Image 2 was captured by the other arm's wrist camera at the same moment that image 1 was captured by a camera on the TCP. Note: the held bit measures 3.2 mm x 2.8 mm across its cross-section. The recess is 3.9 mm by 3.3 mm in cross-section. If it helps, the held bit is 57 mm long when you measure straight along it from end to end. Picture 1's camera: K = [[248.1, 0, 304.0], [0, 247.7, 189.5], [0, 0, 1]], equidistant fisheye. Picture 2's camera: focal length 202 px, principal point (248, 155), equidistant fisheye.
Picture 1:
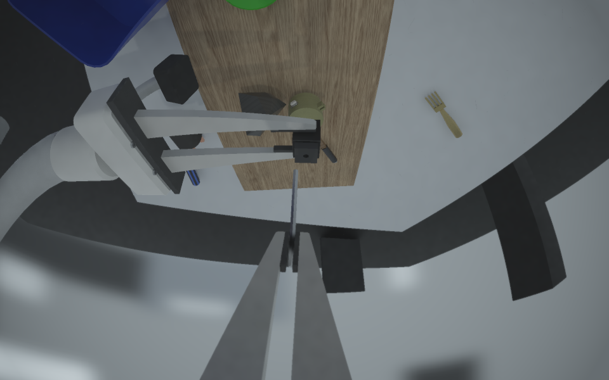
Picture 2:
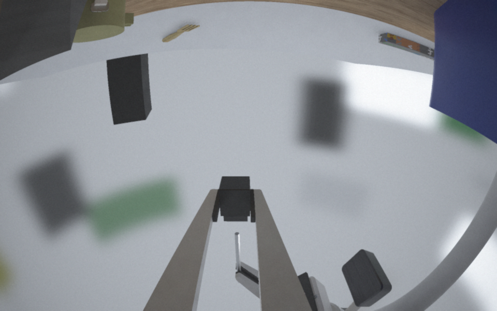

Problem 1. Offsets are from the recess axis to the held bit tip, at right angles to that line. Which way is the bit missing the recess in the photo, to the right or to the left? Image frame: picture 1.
It's missing it to the left.
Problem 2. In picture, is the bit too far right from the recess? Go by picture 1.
No
